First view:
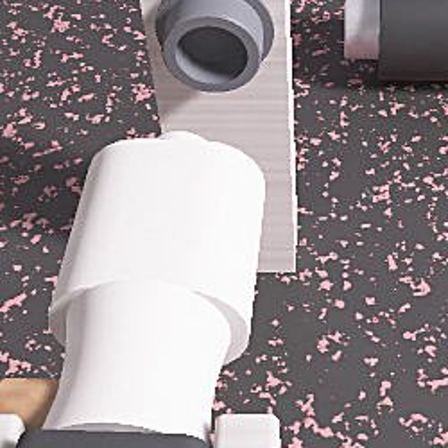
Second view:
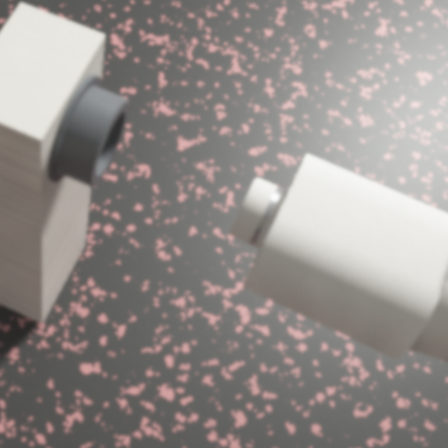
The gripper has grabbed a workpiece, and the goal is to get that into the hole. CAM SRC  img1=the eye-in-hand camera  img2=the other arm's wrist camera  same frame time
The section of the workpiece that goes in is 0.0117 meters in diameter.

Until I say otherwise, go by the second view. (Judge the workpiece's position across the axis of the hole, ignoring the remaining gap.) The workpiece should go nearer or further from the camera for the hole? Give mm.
Further, 2 mm.

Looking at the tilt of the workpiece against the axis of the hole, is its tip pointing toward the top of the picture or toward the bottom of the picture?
Up

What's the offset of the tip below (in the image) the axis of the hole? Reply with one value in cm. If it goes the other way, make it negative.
0.1

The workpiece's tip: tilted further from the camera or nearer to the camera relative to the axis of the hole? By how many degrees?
Further, 1°

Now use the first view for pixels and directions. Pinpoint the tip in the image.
[182, 156]

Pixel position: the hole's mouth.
[211, 55]

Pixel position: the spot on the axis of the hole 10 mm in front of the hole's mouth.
[207, 91]

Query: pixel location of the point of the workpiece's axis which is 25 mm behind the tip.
[159, 275]

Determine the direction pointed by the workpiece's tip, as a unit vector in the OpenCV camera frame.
[0.04, -0.73, 0.68]

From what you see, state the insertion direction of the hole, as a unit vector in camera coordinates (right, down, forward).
[0.00, -0.73, 0.68]

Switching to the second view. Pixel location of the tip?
[242, 206]

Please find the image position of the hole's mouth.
[110, 144]

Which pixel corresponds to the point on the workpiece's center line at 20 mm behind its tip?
[346, 252]

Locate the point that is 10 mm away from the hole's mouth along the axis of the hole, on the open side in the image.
[158, 163]

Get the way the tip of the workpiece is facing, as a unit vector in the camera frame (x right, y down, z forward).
[-0.88, -0.43, 0.22]

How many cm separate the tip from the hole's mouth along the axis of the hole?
2.8 cm

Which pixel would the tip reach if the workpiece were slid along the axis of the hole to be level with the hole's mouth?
[106, 149]

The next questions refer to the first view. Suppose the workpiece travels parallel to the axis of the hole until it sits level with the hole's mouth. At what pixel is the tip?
[197, 50]

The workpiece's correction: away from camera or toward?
Away from the camera.

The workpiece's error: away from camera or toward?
Toward the camera.
